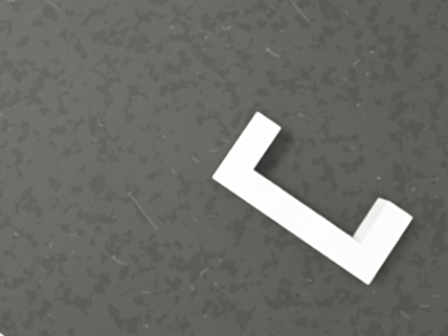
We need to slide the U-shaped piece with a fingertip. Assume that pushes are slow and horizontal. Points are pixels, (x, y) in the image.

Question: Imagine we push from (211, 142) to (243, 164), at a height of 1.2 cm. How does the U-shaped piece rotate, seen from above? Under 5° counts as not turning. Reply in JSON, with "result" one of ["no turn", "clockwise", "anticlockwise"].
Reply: {"result": "no turn"}
